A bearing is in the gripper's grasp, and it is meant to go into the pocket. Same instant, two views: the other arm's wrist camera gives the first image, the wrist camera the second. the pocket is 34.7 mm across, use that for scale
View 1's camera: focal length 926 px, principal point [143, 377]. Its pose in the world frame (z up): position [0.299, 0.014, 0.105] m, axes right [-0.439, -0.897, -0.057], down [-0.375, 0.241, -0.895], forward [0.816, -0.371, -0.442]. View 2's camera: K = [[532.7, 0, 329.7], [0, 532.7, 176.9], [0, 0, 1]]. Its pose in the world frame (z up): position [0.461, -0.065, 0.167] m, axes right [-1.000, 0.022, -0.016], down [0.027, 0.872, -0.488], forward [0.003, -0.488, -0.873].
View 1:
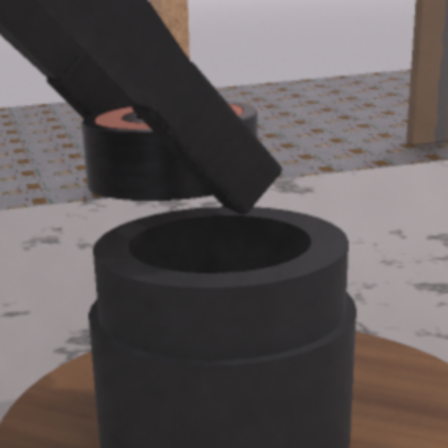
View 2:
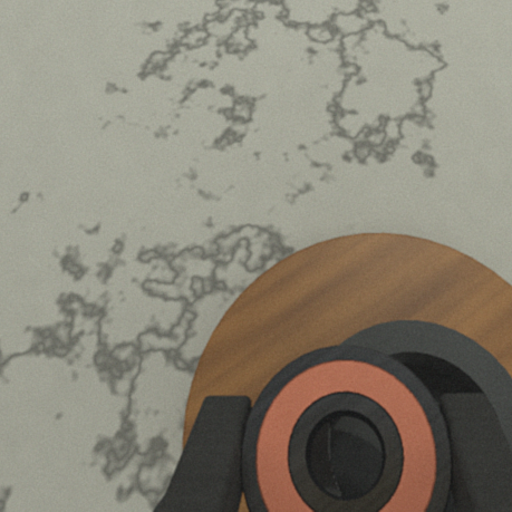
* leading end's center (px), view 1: [172, 178]
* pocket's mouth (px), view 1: [219, 241]
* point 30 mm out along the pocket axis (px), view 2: [441, 431]
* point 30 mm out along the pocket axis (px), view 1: [215, 78]
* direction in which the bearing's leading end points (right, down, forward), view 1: [0.07, 0.90, 0.42]
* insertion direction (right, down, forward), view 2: [0.02, 0.49, 0.87]

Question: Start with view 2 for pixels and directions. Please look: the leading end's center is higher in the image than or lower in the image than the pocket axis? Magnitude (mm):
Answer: 2.5 mm lower

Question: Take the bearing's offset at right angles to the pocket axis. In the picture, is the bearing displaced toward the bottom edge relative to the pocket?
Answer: Yes
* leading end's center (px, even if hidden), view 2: [346, 455]

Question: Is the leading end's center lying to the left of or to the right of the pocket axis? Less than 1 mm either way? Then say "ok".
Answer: left

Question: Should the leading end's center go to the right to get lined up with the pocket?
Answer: yes
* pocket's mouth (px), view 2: [416, 442]
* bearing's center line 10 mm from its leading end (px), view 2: [345, 454]
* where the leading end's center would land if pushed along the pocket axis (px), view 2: [345, 457]
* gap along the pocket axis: 9.6 mm
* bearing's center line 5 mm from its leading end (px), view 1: [171, 153]

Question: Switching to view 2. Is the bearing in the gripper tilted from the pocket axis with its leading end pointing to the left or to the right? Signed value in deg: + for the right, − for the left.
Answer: 1
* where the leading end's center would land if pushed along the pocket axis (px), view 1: [174, 226]

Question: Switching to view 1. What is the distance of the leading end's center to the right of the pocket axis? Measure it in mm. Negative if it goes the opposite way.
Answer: -8.6

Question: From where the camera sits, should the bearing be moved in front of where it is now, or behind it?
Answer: in front

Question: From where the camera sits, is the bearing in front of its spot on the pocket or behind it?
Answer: behind
